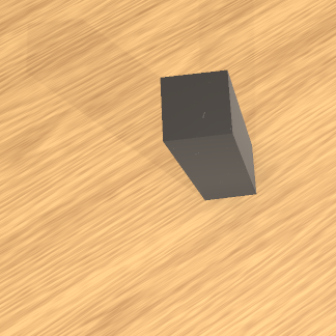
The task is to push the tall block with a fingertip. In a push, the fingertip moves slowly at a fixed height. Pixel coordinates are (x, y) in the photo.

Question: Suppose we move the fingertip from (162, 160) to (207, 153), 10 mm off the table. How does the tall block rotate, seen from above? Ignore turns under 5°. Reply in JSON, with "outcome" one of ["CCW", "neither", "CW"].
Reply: {"outcome": "CW"}
